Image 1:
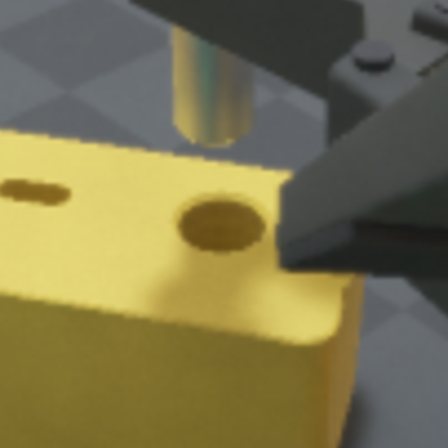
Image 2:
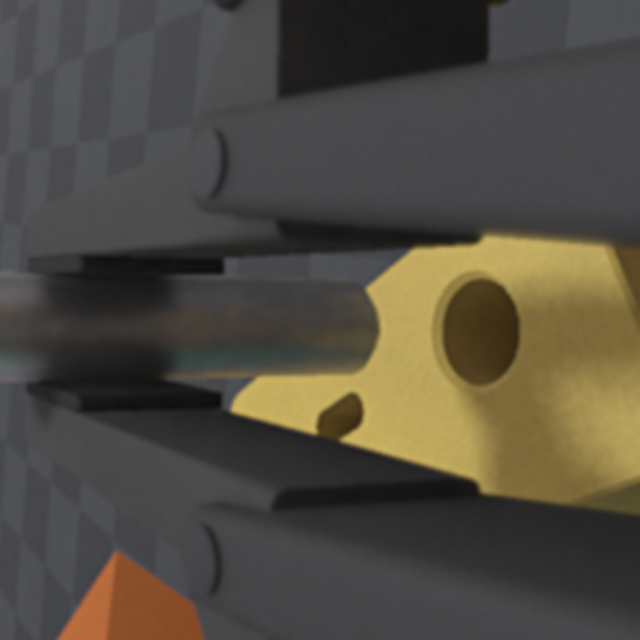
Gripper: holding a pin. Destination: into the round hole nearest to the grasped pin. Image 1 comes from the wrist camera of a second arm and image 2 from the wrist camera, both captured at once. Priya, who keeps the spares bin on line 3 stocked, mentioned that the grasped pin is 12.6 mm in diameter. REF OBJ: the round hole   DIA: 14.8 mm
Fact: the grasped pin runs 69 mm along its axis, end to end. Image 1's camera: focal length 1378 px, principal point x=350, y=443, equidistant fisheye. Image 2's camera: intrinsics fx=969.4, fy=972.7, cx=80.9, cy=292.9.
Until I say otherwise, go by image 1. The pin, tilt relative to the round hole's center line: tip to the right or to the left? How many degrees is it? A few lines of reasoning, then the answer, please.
Tip at x=215, y=131
10 mm back along its center line: x=214, y=78
If it were straight, that would be at x=216, y=77
The difference has a component of 2.4 px to the left
At about 6.42 px/mm, that's 2.4 / 6.42 = 0.4 mm
Its back end leans asin(0.4 / 10) = 2° that way, so its tip points to the right
So: Right, 2 degrees

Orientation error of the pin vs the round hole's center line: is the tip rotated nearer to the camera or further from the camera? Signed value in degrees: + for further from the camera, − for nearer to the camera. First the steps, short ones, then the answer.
If it were straight, the pin would be seen about 56° from end-on
It's seen about 55° from end-on
Its back end leans 56 - 55 = 1° nearer to the camera, so its tip points further from the camera
So: 1
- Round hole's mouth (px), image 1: x=221, y=221
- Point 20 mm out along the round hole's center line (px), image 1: x=223, y=120
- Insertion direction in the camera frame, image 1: [-0.07, 0.69, 0.72]
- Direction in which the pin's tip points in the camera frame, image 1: [-0.03, 0.67, 0.74]
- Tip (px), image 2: x=360, y=327
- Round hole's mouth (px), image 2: x=473, y=331
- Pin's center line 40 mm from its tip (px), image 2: x=74, y=327
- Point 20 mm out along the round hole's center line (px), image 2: x=350, y=326
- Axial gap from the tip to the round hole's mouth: 17.4 mm
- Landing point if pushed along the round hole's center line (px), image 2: x=465, y=331
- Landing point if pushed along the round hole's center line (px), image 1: x=215, y=217

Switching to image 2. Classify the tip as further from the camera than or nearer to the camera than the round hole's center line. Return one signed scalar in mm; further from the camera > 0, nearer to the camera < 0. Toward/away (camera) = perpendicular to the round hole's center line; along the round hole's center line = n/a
1.4
